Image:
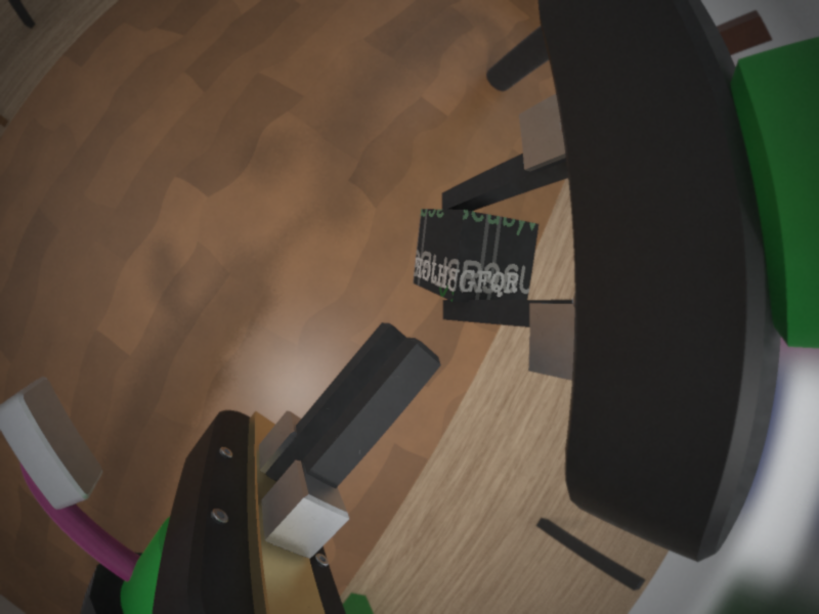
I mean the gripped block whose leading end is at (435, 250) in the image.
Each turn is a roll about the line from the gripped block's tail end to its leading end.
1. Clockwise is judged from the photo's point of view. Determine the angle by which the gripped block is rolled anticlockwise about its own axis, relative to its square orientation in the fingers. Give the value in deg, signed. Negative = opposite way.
-14

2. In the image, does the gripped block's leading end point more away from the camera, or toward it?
Toward

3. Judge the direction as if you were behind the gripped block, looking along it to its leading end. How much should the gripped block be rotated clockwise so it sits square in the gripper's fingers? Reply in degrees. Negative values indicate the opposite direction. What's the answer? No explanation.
14

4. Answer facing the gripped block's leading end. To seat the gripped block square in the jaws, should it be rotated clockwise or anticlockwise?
Anticlockwise

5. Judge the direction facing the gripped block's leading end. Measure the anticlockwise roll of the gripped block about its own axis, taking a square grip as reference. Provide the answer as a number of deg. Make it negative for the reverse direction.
-14
